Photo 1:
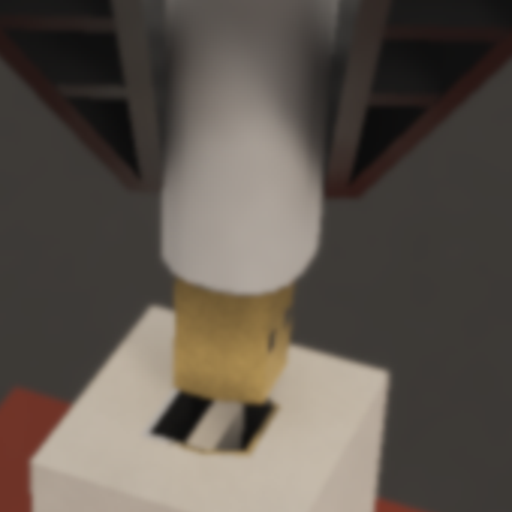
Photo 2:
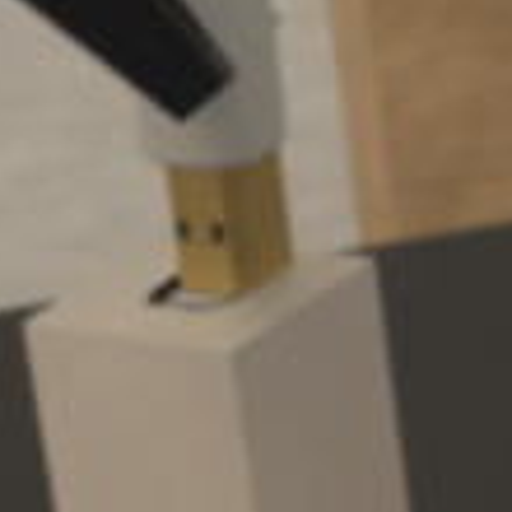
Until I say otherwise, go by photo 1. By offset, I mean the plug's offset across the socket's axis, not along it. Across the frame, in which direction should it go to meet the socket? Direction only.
left

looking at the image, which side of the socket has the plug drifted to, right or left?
right

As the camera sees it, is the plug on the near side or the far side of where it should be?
the far side

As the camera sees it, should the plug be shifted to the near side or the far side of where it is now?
the near side
